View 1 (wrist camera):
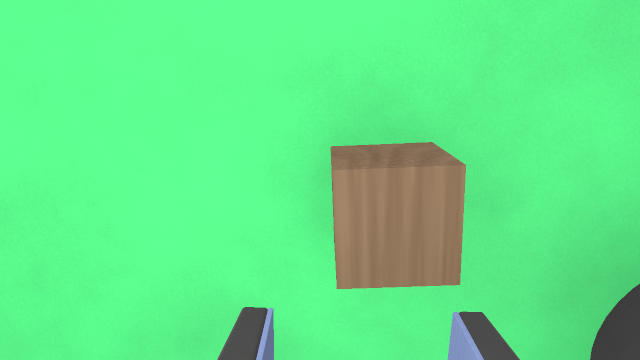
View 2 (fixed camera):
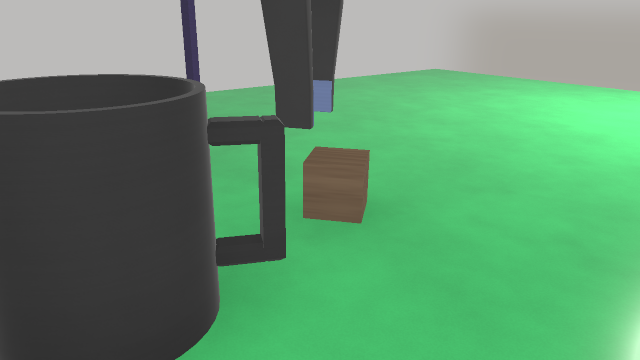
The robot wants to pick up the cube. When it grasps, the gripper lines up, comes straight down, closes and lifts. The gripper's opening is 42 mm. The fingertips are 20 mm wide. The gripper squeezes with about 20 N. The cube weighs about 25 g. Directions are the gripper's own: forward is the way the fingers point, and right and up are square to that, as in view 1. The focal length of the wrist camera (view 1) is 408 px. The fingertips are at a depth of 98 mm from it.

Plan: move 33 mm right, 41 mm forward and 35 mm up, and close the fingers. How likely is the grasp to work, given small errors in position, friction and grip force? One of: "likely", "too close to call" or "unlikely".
unlikely

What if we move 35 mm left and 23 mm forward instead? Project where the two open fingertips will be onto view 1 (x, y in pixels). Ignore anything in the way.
(167, 291) and (308, 294)
